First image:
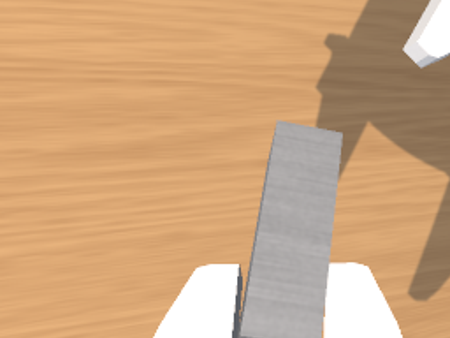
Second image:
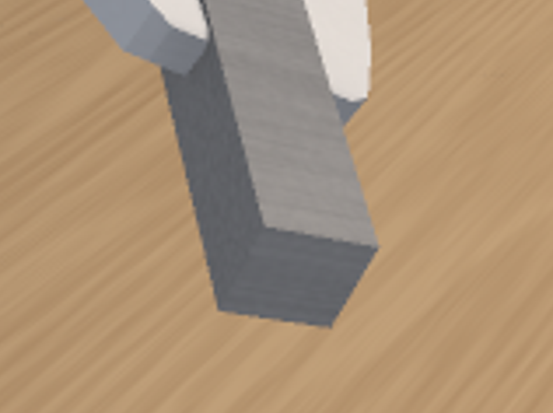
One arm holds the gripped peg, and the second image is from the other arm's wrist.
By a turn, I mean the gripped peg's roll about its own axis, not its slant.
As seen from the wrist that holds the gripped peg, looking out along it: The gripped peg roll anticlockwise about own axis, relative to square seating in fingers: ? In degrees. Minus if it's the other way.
-13

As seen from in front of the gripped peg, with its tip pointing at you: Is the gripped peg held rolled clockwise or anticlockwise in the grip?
Anticlockwise
